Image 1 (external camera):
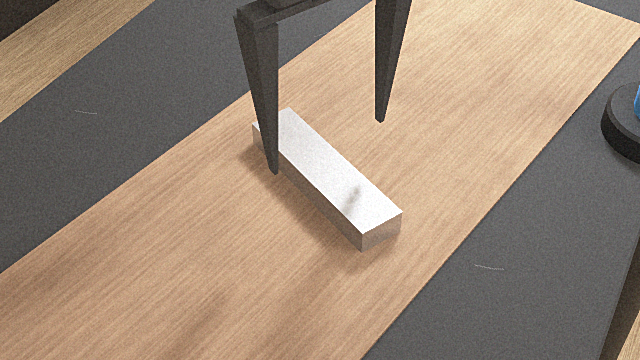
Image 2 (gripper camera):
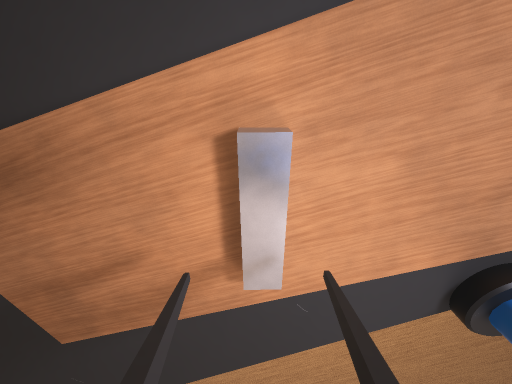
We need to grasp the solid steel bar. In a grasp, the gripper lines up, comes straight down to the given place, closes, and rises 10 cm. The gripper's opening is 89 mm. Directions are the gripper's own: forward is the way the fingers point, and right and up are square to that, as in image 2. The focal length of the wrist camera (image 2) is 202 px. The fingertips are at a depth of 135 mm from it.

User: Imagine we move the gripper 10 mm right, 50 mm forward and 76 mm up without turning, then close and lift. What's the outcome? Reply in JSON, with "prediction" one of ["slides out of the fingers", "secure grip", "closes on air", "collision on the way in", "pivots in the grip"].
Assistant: {"prediction": "pivots in the grip"}
